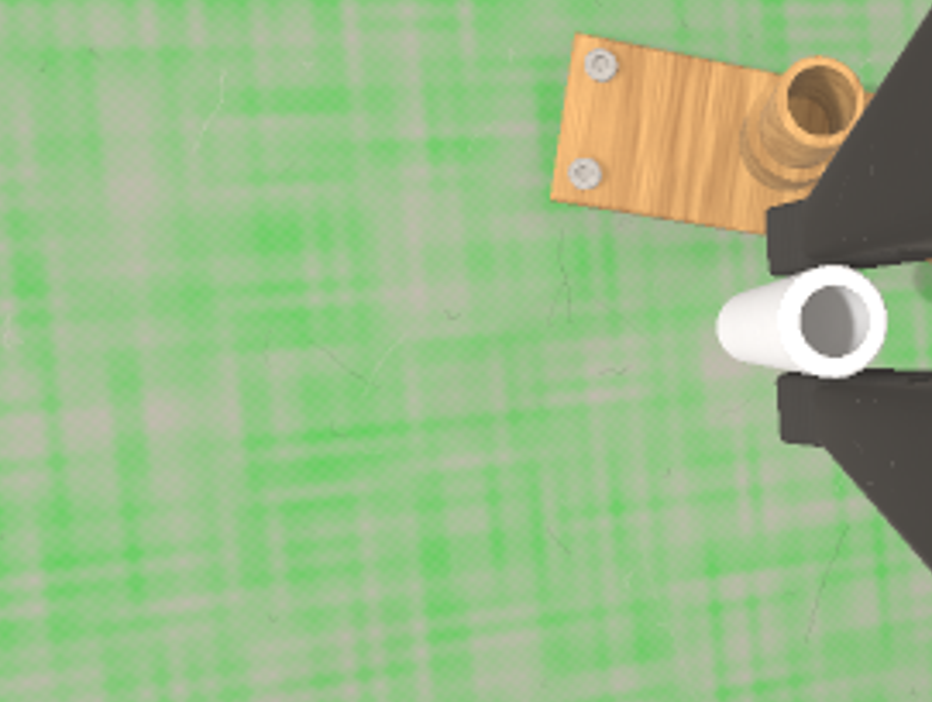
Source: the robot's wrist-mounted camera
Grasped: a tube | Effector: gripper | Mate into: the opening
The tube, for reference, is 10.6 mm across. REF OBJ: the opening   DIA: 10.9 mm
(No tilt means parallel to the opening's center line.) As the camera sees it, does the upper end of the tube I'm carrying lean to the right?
Yes
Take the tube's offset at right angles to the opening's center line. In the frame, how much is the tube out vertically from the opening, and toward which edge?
34.6 mm, toward the bottom edge
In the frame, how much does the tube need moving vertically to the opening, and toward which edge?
34.6 mm, toward the top edge
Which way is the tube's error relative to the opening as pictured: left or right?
Left
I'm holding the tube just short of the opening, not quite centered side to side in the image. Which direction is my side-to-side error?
Leftward.
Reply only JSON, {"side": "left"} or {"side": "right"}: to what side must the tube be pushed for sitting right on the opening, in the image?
{"side": "right"}
